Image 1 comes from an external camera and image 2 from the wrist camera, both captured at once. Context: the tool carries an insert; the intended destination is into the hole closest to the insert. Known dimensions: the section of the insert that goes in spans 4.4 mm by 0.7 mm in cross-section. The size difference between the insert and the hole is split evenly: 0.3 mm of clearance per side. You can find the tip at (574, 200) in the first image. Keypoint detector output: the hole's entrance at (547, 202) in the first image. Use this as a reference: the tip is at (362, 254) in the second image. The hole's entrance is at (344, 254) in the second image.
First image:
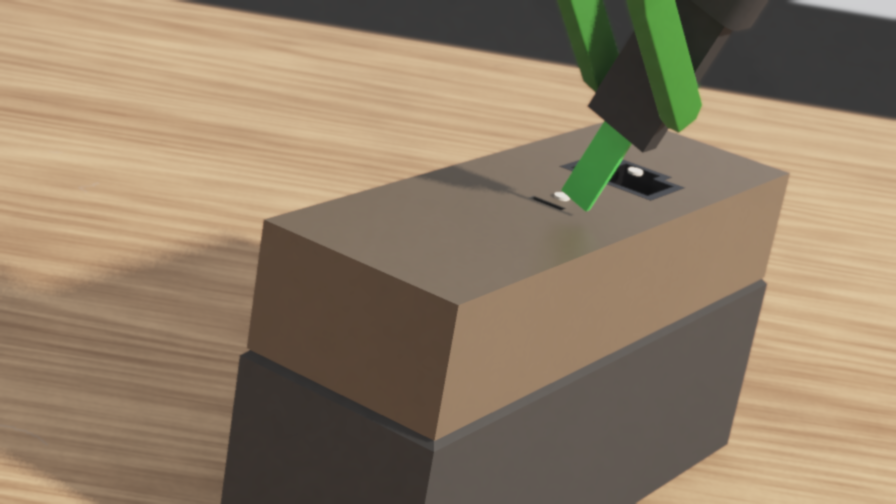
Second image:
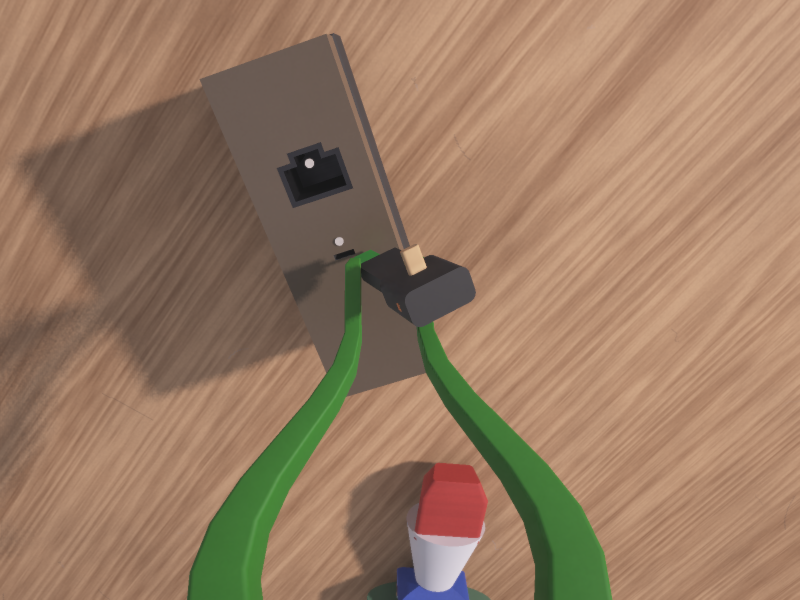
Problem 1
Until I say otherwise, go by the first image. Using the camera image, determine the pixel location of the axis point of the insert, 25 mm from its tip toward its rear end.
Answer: (676, 40)

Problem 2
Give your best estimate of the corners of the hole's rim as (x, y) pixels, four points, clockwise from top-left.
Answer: (528, 197), (533, 195), (565, 208), (560, 210)

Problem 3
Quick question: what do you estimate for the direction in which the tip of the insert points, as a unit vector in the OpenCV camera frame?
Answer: [-0.45, 0.75, 0.49]

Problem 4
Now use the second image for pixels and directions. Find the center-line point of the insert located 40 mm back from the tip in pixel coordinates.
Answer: (432, 292)

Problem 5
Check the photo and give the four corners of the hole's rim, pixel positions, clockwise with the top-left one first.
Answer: (333, 255), (353, 249), (355, 253), (335, 260)

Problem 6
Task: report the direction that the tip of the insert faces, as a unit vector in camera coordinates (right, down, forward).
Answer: [-0.36, -0.23, 0.90]

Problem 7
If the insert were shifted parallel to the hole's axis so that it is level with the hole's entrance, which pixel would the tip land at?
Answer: (362, 252)

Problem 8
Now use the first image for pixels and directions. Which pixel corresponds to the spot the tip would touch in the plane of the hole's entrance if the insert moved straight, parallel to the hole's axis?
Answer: (571, 215)

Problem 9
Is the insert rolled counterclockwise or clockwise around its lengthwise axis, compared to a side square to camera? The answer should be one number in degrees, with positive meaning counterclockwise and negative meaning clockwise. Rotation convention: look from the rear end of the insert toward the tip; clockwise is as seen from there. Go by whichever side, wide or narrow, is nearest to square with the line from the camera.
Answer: -19

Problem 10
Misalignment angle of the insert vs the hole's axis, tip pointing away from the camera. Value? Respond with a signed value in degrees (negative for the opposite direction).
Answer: 9

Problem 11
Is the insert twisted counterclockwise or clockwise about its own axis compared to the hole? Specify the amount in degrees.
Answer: counterclockwise, 2 deg

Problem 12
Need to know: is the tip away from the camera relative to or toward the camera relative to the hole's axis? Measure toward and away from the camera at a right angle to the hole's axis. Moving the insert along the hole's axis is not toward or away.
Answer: toward

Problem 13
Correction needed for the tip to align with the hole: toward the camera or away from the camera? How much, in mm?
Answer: away, 2.8 mm

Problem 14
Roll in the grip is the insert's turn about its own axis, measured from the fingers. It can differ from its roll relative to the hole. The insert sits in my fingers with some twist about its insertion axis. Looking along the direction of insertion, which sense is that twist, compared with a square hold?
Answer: Counterclockwise

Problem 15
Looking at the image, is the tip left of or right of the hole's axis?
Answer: right

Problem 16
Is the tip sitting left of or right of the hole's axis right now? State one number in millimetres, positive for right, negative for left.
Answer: 3.4

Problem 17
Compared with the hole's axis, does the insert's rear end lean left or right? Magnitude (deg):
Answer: right, 19 deg

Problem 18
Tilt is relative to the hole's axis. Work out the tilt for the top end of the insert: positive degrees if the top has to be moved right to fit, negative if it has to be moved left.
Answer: -19°

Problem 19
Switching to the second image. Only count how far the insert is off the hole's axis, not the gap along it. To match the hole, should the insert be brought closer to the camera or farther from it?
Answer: Farther

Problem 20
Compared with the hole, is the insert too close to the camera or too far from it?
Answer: Too close
